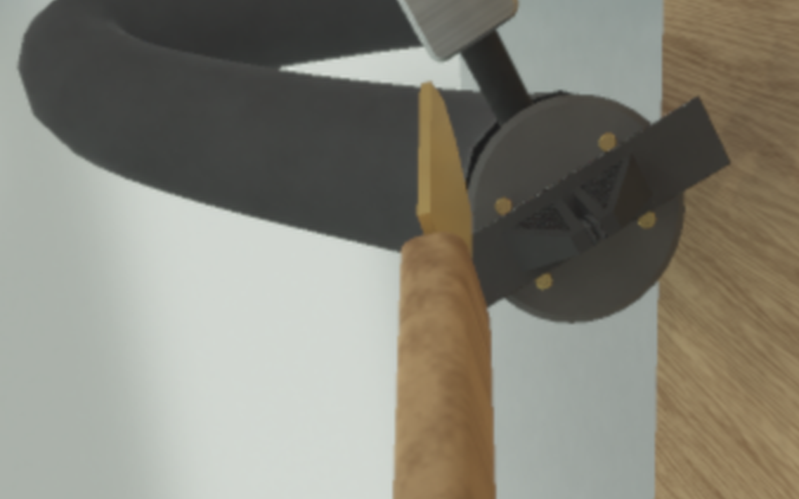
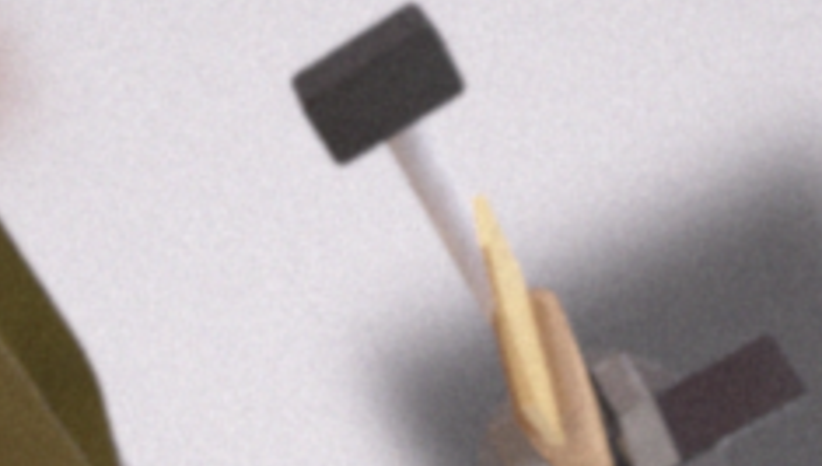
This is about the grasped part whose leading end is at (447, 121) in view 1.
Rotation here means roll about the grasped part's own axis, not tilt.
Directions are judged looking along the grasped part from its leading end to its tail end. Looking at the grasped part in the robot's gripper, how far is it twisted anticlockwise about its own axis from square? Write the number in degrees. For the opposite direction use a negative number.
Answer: -15
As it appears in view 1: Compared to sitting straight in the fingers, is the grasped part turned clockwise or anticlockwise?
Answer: Anticlockwise
